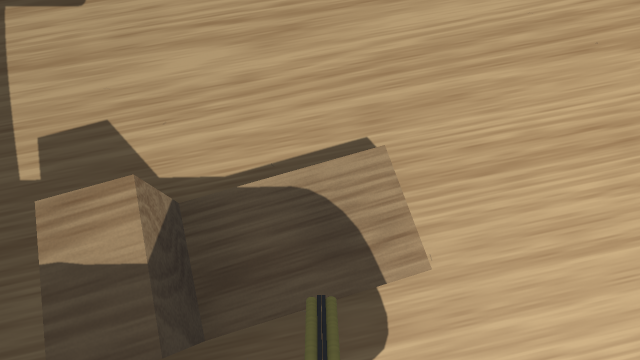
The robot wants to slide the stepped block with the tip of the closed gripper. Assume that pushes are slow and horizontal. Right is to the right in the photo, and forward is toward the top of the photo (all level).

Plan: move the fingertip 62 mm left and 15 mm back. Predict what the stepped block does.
It slides, and turns clockwise by about 20° (seen from above).
